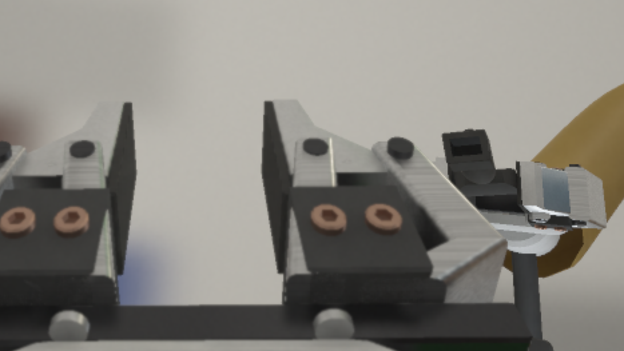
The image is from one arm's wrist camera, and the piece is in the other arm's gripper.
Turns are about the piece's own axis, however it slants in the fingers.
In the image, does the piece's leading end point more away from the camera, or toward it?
Toward
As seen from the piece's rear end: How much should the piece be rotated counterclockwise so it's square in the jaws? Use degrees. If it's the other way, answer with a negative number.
+9
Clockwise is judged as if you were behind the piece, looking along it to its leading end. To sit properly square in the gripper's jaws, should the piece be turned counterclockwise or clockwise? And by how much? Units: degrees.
9° counterclockwise
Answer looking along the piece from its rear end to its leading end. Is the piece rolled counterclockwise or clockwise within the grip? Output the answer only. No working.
Clockwise
